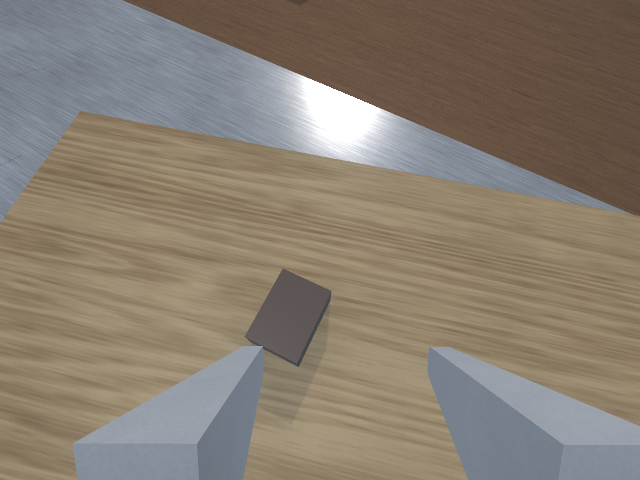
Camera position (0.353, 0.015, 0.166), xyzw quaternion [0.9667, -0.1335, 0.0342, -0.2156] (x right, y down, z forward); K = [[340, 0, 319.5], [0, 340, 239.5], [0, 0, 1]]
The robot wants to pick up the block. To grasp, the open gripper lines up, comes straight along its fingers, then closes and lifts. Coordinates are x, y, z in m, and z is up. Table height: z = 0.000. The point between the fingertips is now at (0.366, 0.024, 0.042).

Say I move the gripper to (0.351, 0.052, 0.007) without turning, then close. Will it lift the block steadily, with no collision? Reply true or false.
true

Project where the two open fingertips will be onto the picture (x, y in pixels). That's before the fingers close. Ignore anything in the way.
(229, 315) and (351, 316)
